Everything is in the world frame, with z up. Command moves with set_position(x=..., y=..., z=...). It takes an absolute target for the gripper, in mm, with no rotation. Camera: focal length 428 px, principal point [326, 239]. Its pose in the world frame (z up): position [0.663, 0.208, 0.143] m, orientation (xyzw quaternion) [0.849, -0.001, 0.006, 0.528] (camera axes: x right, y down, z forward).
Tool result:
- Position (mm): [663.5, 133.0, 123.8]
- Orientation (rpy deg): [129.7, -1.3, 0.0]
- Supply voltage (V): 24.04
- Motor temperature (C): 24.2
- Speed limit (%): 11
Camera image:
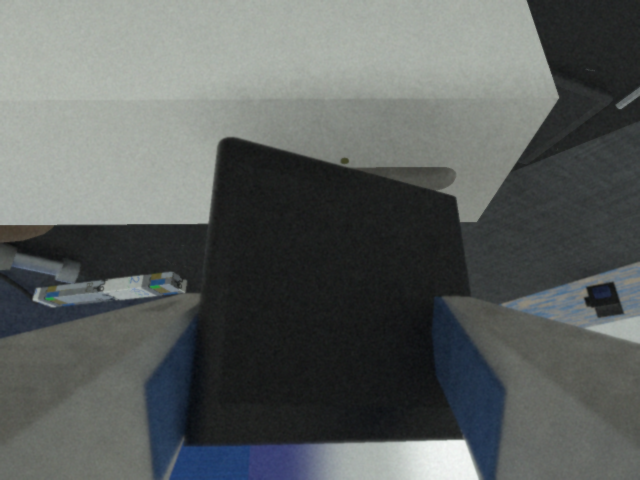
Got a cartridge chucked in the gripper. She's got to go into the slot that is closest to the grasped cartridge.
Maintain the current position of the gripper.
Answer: set_position(x=663.5, y=133.0, z=123.8)

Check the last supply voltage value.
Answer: 24.04 V

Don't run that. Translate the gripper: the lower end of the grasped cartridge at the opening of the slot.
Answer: set_position(x=663.4, y=114.6, z=111.9)
